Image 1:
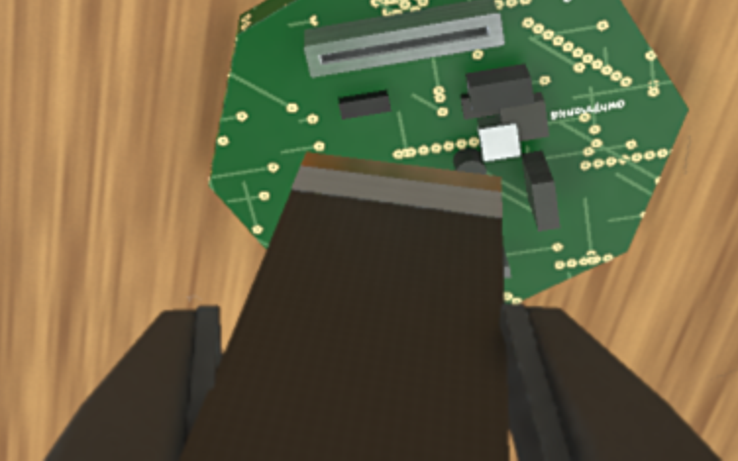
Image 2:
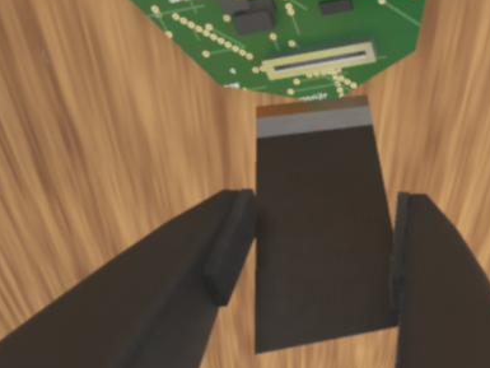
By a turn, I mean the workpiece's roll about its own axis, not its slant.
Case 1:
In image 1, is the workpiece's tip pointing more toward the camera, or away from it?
away

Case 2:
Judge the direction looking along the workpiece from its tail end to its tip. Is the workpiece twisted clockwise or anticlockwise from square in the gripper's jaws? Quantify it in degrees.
2 deg clockwise

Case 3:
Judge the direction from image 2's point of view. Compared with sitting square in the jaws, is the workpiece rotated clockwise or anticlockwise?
clockwise
